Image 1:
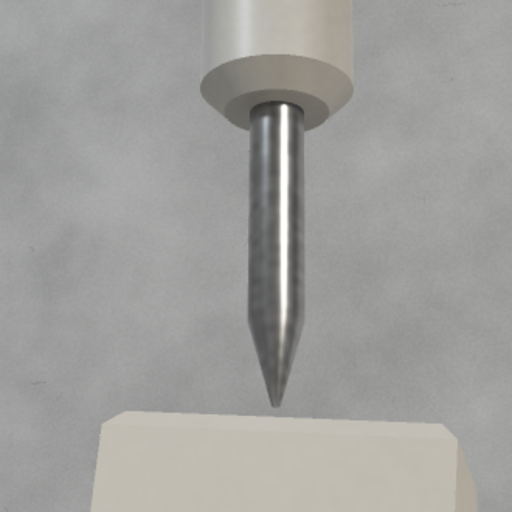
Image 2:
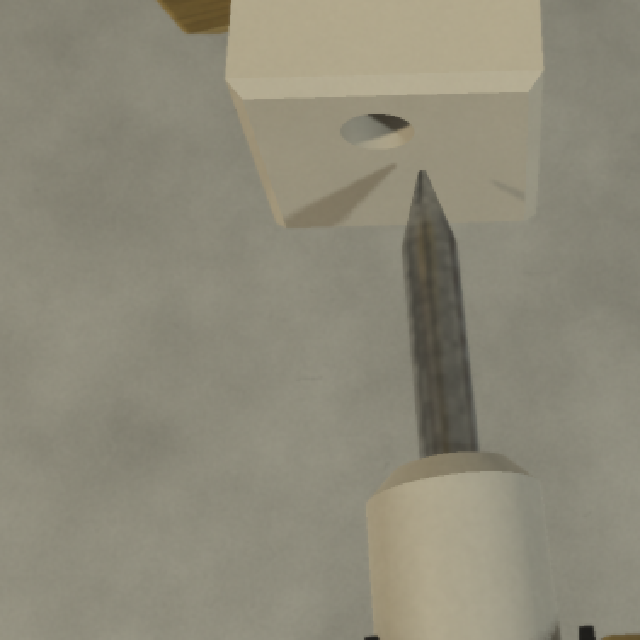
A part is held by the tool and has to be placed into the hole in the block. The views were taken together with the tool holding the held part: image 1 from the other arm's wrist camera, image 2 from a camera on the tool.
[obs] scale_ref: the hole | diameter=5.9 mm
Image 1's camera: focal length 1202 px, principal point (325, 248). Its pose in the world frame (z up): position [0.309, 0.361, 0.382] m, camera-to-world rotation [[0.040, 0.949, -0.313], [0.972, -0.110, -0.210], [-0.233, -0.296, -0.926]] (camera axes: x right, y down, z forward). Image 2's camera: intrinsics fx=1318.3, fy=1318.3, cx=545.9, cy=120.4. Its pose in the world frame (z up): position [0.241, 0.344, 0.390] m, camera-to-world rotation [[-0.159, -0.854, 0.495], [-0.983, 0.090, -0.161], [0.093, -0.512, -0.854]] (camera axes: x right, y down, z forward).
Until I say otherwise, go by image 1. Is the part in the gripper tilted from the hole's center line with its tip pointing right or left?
right
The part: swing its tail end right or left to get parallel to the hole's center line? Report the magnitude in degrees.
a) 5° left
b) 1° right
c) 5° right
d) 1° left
c
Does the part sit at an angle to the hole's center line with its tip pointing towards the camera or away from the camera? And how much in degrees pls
towards, 1°
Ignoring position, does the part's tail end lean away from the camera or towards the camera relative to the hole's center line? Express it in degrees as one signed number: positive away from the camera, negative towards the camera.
1
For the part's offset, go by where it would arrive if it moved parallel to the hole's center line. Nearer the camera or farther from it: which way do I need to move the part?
Nearer the camera.
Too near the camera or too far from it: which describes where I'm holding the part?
Too far from it.
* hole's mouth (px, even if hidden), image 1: (311, 432)
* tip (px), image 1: (275, 406)
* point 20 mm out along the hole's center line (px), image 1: (331, 174)
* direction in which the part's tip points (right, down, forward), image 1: [0.01, 0.94, -0.33]
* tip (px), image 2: (422, 172)
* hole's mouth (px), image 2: (377, 132)
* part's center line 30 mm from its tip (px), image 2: (459, 548)
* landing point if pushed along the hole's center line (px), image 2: (422, 147)
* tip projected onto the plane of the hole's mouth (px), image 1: (273, 437)
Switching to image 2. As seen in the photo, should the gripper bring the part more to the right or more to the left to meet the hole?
It should bring it more to the left.
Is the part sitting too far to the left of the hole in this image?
No
